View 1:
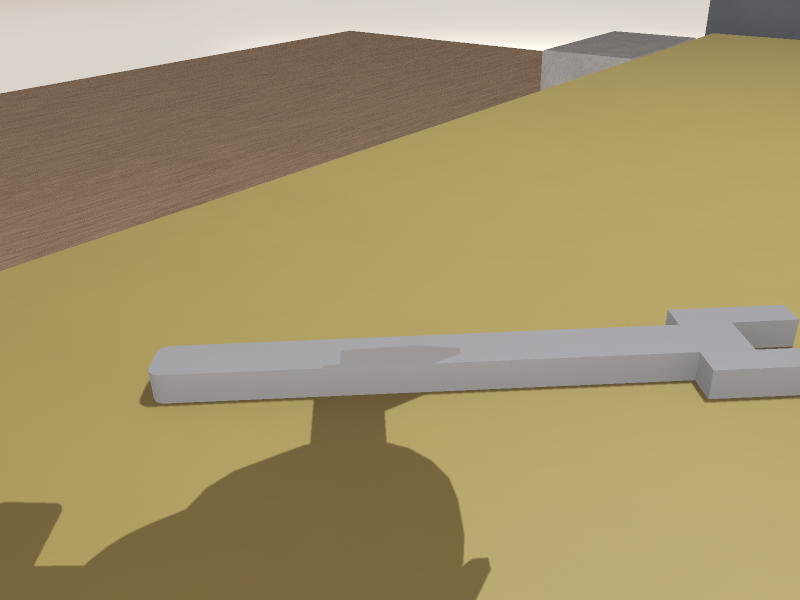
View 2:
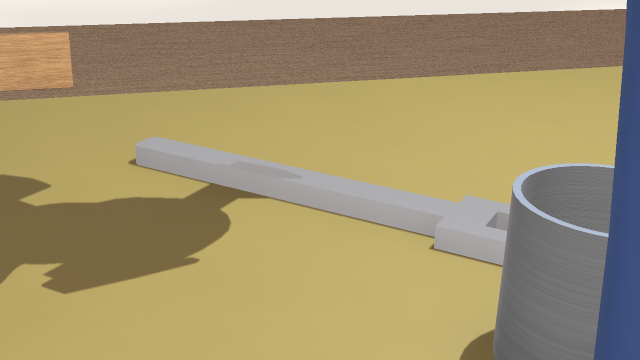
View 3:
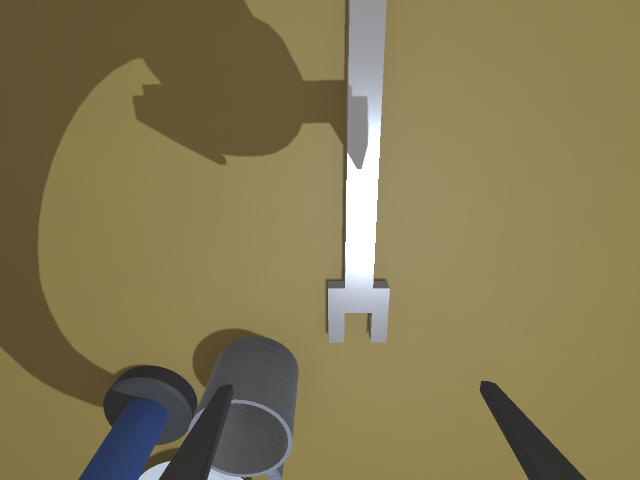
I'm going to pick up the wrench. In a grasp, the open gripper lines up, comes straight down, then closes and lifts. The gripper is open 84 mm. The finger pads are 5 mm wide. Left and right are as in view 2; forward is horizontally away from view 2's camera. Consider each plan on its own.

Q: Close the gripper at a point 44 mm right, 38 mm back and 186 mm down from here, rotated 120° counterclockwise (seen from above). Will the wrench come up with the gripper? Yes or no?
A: No

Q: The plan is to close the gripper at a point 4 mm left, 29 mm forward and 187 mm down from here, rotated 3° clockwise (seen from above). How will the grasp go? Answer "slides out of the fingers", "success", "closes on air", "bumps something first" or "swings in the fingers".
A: success

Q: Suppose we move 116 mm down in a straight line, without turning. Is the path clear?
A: Yes

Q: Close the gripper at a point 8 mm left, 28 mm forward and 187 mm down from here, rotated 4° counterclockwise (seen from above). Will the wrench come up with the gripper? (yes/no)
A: yes

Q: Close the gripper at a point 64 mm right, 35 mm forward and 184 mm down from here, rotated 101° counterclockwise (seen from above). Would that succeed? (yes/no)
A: no

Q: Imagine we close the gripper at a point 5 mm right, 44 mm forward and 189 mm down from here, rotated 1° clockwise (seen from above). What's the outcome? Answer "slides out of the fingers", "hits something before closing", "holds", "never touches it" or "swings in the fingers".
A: holds

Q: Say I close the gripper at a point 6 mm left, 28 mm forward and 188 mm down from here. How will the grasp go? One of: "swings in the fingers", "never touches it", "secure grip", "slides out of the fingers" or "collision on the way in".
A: secure grip

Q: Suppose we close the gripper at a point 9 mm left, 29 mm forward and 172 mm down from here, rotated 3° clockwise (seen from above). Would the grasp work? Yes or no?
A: No

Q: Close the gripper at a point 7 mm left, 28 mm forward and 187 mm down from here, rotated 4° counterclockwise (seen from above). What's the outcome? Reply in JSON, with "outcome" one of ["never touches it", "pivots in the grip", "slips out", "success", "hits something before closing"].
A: {"outcome": "success"}
